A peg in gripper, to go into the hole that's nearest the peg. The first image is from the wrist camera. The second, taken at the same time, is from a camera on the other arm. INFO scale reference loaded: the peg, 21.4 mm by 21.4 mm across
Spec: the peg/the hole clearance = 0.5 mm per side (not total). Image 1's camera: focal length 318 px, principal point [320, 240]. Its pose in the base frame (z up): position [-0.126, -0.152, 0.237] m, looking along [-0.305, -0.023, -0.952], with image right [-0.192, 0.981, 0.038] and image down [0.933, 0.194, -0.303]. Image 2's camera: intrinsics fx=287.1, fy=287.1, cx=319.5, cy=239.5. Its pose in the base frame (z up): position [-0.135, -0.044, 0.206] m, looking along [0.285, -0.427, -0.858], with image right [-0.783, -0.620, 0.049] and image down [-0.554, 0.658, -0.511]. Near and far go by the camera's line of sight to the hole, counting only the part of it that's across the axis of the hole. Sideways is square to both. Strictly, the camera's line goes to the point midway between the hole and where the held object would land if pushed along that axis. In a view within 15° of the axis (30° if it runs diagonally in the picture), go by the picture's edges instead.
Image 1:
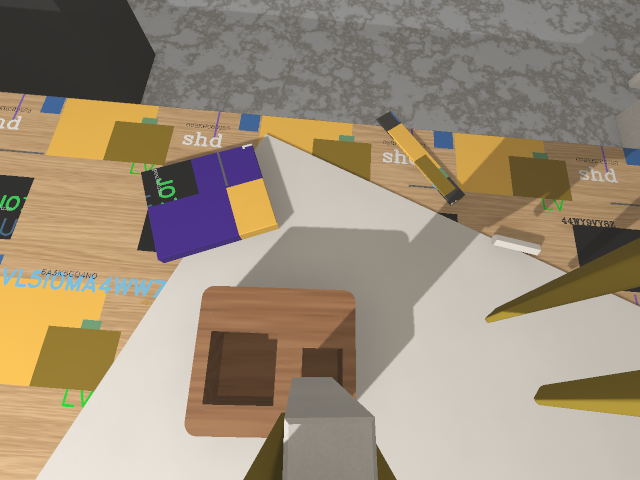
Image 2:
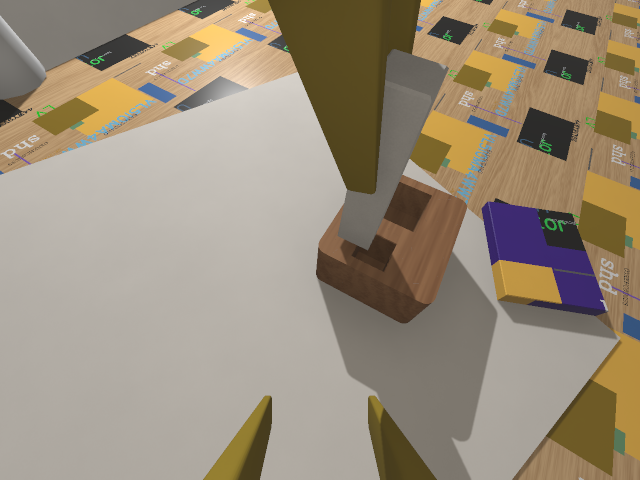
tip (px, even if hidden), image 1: [311, 398]
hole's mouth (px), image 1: [322, 369]
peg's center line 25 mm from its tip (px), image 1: [313, 407]
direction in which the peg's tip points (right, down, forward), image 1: [-0.06, 0.32, 0.95]
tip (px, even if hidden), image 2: [358, 231]
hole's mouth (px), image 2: [374, 249]
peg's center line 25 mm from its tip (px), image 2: [366, 209]
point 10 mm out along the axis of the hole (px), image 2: [377, 241]
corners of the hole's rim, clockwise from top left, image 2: [365, 229], [396, 244], [383, 271], [351, 255]
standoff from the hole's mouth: 3.1 mm
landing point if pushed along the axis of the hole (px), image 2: [358, 233]
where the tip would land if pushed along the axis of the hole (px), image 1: [311, 397]
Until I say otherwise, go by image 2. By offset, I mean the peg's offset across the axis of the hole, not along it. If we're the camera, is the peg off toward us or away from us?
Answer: away from us
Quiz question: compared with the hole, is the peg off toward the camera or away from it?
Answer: Away from it
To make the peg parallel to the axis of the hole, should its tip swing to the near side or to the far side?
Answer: near side
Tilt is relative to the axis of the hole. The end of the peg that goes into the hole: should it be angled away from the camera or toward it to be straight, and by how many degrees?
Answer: Toward the camera, 2°
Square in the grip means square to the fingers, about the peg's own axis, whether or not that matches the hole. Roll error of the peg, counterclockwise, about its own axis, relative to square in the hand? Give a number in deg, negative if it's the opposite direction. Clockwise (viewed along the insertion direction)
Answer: 0
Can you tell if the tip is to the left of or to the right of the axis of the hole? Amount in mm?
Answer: 13.6 mm left
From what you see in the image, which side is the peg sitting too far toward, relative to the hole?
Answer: The left
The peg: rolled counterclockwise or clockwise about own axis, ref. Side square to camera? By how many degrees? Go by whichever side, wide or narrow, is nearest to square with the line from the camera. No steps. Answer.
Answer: 8° clockwise
